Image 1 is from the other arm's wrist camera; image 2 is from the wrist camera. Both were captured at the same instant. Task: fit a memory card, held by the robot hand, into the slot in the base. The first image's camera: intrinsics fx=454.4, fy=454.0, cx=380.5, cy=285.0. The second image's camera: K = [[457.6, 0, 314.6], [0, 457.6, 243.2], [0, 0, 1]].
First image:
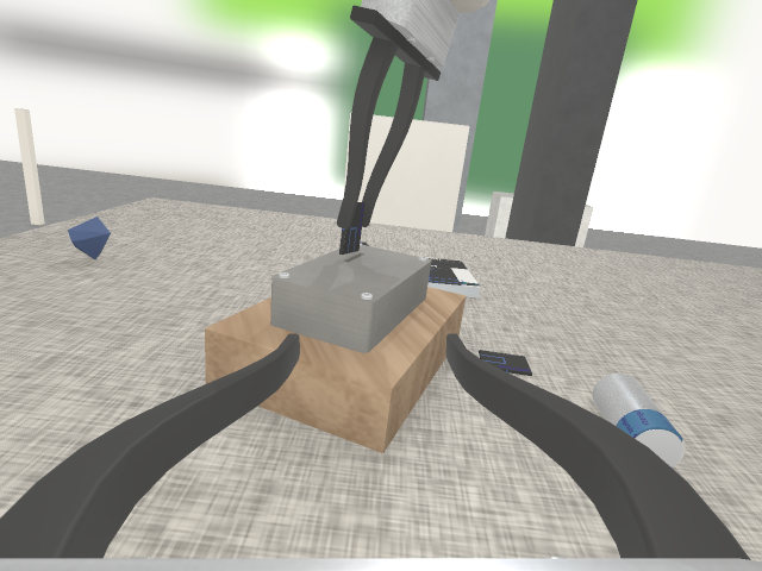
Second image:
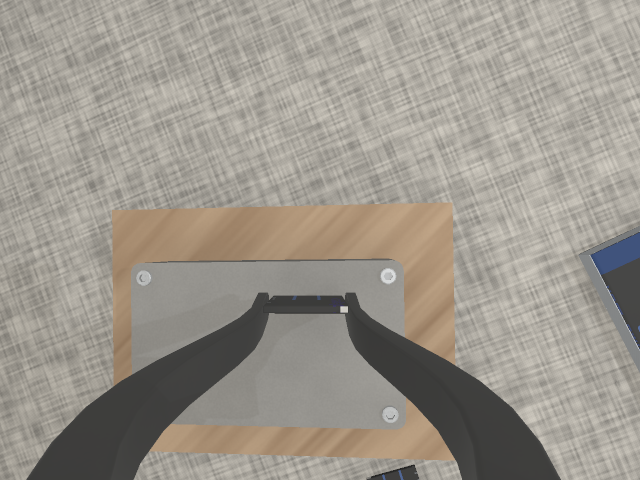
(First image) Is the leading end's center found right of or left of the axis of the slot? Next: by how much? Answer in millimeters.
Left, 4 mm

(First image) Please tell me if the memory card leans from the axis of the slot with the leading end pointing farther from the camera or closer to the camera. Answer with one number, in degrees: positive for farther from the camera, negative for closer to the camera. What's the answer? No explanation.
-5

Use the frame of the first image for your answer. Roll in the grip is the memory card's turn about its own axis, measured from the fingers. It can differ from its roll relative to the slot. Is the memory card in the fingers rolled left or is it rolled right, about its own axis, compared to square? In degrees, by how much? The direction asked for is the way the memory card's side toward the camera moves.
0°

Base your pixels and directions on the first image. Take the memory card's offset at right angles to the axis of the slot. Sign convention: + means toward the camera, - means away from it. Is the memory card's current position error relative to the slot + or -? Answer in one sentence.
The error is -.
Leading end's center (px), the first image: (349, 252)
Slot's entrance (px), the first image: (354, 257)
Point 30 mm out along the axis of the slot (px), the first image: (359, 210)
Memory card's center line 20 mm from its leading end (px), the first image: (353, 221)
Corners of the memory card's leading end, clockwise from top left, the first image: (338, 254), (356, 250), (358, 251), (341, 255)
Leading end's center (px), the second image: (307, 298)
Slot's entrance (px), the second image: (309, 309)
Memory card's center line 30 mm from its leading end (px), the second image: (306, 308)
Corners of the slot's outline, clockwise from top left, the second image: (274, 304), (345, 304), (345, 314), (274, 314)
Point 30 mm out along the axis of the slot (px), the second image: (298, 322)
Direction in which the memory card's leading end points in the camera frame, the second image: [0.00, 0.02, 1.00]
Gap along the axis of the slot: 2 mm
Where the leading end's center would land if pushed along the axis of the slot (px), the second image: (308, 297)
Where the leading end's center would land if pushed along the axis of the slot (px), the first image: (349, 256)
